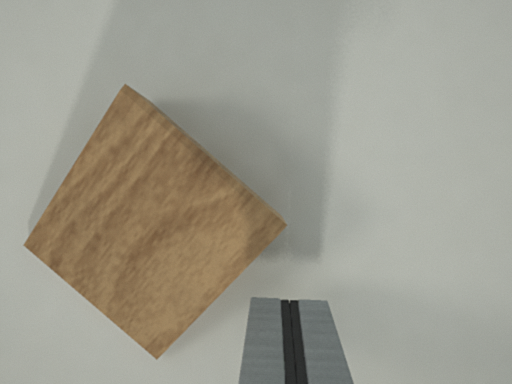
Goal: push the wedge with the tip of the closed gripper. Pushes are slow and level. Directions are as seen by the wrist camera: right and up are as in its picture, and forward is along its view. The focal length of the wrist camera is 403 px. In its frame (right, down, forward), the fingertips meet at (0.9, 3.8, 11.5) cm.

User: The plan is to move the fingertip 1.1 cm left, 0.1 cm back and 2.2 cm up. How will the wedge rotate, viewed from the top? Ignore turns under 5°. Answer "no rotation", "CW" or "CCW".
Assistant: CCW

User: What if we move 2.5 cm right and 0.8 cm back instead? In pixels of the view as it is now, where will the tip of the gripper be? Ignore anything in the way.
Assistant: (383, 335)
